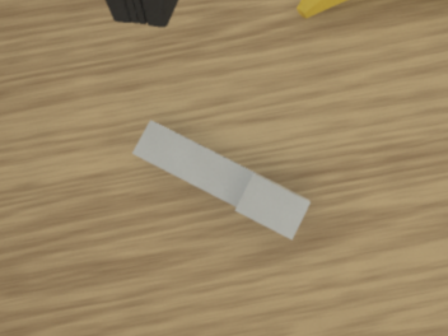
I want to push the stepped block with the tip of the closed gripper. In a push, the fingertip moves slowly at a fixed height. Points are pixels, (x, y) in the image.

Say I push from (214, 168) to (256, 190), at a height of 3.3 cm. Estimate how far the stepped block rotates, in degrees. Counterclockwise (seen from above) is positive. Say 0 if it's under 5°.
0
